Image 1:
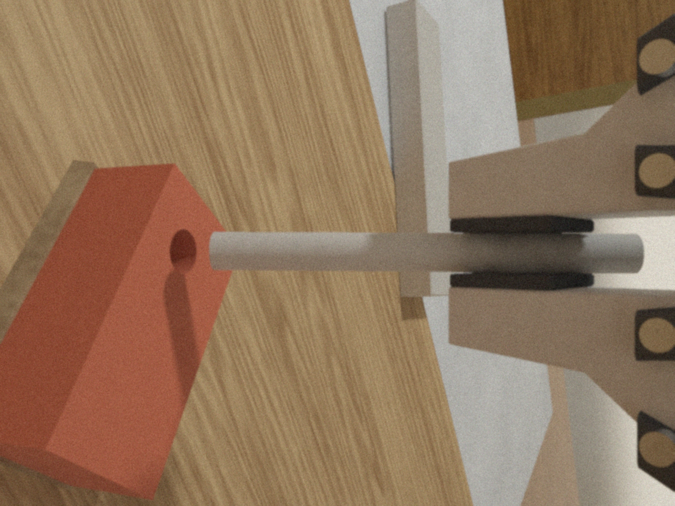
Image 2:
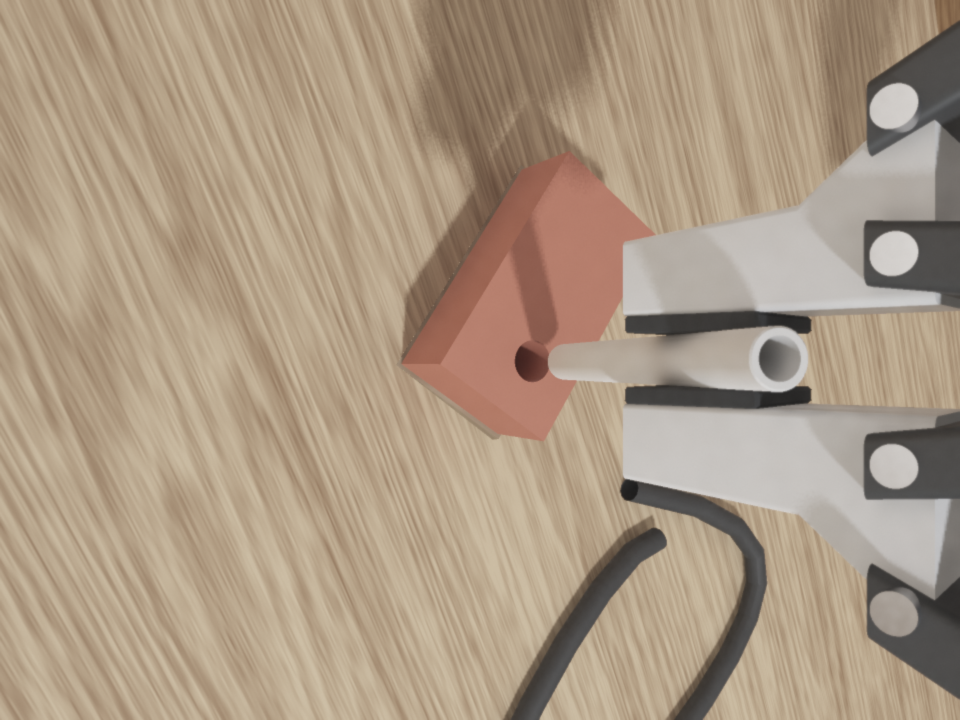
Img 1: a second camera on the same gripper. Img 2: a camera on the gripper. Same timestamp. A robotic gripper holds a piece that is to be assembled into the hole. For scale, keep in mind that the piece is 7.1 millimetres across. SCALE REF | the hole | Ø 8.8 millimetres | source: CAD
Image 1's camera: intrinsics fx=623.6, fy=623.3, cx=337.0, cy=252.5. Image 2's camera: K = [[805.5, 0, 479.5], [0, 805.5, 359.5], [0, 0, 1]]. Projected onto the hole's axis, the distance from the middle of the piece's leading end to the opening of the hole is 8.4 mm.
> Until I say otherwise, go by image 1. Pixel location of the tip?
[214, 251]

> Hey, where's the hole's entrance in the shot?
[183, 251]

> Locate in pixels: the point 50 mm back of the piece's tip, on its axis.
[487, 252]

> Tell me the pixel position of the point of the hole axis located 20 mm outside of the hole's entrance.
[275, 251]

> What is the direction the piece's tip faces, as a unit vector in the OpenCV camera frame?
[-1.00, -0.01, 0.08]

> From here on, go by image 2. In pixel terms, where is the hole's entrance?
[532, 361]

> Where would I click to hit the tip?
[564, 361]

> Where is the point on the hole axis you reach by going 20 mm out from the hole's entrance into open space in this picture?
[590, 361]

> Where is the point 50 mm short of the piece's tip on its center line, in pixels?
[674, 360]

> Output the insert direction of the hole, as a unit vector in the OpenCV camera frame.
[-0.48, 0.00, 0.88]

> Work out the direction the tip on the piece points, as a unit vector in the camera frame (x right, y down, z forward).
[-0.20, 0.01, 0.98]

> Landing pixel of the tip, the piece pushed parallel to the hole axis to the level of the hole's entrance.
[541, 361]

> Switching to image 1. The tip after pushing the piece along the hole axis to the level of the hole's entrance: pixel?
[176, 251]

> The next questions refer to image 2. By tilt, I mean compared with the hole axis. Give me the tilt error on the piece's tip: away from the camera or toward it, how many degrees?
Away from the camera, 17°

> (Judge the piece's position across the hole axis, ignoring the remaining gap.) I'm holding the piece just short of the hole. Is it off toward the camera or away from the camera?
It's off away from the camera.

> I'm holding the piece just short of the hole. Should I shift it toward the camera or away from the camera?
I should shift it toward the camera.

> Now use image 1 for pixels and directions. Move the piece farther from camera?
Yes

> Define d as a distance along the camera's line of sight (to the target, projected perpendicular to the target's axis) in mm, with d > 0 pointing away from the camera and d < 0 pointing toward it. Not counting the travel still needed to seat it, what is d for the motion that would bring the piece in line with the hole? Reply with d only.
2
